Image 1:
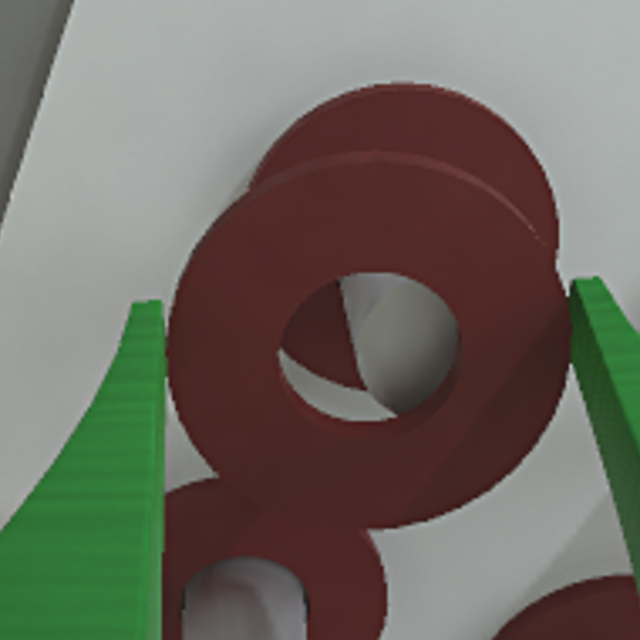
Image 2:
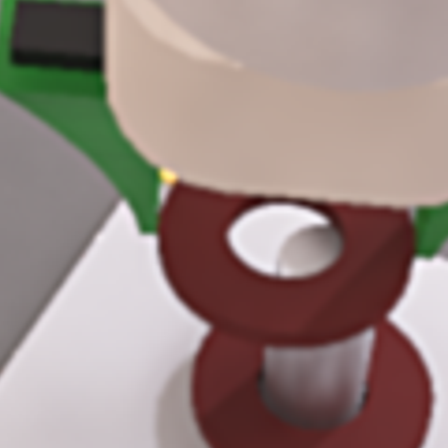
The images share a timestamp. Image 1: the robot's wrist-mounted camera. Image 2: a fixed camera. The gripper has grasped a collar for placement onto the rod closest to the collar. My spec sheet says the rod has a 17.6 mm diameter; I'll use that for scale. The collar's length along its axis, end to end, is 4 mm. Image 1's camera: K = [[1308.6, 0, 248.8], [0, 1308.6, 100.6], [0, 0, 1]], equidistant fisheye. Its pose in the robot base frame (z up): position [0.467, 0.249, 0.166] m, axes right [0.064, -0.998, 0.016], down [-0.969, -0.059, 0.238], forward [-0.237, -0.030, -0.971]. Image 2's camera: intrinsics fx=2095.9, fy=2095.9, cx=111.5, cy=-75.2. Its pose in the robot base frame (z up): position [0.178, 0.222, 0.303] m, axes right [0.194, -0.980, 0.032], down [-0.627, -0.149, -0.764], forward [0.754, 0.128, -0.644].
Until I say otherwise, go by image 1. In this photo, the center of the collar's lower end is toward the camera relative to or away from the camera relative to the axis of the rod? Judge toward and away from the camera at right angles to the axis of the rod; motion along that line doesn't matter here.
toward

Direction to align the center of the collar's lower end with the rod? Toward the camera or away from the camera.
away

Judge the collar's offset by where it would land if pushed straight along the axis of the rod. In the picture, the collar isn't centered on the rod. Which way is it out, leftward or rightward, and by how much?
Leftward, 7 mm

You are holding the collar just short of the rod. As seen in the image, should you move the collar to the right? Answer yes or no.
Yes

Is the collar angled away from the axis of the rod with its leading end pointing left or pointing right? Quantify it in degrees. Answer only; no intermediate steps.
1 degree right

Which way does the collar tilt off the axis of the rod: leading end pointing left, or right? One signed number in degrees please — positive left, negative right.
-1

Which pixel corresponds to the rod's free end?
(438, 350)

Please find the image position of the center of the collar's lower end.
(368, 341)

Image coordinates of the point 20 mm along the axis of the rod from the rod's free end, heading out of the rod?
(469, 437)

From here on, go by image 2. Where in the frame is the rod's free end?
(330, 263)

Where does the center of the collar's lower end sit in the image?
(285, 248)

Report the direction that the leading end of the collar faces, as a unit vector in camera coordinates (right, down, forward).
[-0.01, 0.77, 0.64]

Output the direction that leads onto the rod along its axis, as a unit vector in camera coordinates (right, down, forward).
[-0.03, 0.76, 0.64]

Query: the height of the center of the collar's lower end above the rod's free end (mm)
1

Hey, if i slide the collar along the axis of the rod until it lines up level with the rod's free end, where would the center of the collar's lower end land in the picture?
(284, 251)

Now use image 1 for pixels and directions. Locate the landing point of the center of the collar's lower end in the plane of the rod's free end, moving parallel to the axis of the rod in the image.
(367, 339)
